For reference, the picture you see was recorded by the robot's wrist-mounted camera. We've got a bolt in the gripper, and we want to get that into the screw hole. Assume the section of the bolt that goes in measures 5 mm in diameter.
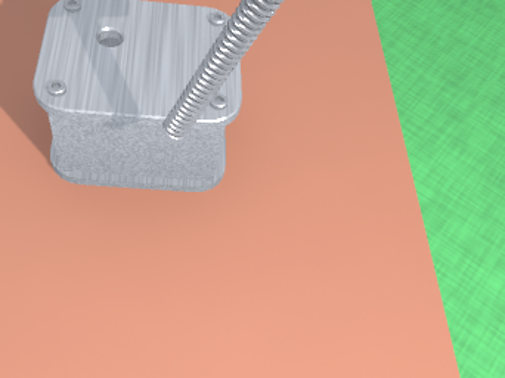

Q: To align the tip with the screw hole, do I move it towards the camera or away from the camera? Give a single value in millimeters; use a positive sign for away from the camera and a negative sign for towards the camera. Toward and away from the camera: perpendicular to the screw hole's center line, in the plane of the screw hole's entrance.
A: +37.1
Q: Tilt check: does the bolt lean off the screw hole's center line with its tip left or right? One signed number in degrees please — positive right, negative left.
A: -21.9
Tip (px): (173, 130)
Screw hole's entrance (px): (110, 36)
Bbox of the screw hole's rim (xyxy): [97, 28, 123, 45]
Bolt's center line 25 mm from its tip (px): (247, 22)
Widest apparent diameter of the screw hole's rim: 26 px
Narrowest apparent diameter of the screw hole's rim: 17 px
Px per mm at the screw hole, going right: 4.3
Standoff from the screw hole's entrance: 10.2 mm
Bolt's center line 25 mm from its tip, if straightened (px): (184, 6)
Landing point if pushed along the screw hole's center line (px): (170, 164)
